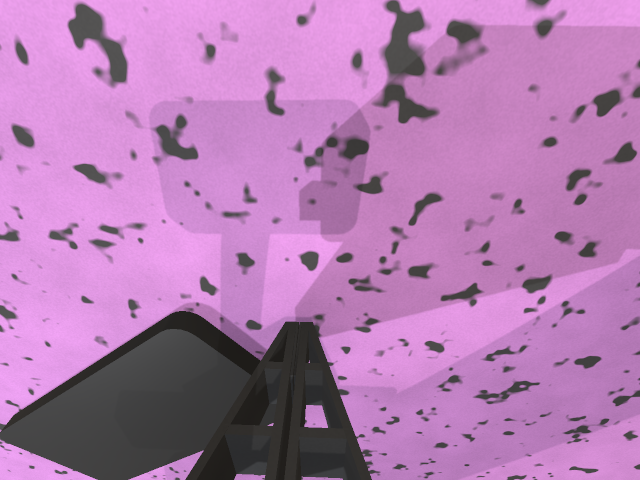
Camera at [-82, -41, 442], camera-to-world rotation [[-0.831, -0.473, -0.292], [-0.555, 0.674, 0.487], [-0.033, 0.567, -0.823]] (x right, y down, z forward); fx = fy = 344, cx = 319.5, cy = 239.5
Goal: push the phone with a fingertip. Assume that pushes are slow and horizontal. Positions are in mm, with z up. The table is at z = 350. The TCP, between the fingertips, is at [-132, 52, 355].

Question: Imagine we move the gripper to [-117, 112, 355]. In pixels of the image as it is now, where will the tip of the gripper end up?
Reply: [203, 394]

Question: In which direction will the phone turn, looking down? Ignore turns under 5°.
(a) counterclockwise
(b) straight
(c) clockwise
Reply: b

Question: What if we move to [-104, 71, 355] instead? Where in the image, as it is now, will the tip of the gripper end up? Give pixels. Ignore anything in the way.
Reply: [215, 334]
